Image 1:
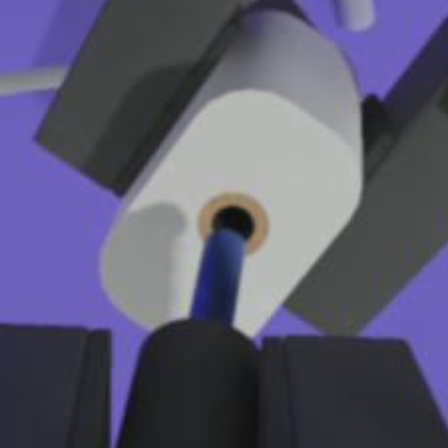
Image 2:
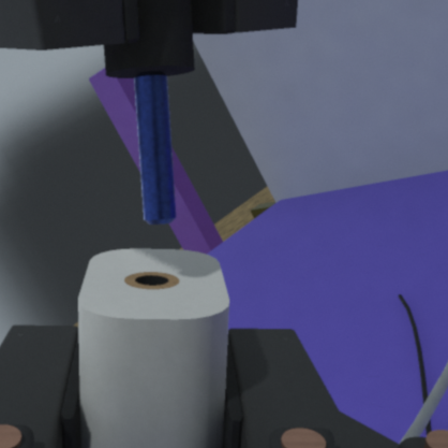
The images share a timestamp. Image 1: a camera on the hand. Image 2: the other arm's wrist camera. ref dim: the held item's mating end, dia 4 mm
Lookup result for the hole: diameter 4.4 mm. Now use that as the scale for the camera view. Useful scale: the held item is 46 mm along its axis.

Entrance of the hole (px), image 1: x=233, y=225
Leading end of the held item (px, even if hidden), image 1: x=225, y=243
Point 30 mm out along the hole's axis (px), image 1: x=203, y=377
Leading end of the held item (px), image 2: x=160, y=223
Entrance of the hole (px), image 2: x=151, y=280
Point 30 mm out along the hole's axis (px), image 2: x=155, y=32
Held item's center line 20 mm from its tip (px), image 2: x=149, y=55
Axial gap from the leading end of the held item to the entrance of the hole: 7.8 mm
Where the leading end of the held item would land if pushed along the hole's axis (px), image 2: x=159, y=283
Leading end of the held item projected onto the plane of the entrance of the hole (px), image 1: x=231, y=211
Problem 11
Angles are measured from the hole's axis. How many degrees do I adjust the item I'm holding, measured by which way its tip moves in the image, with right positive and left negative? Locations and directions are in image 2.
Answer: -4.8°
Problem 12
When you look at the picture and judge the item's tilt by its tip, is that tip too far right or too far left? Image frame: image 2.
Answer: The tip is too far right.
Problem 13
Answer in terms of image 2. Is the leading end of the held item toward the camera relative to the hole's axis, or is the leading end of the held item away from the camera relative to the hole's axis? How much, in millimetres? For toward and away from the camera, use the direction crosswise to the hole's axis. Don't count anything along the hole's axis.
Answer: Toward, 1.1 mm
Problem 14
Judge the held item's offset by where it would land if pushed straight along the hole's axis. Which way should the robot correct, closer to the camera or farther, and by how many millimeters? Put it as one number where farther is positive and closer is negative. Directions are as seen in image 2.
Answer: +1.1 mm
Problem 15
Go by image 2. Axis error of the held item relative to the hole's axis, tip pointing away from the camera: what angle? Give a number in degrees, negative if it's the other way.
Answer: -9.5
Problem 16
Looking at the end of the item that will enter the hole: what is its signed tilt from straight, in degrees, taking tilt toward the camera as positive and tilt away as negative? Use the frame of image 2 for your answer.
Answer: 9.5°
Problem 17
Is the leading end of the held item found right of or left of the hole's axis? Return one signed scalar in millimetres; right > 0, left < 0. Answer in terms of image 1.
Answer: -0.4
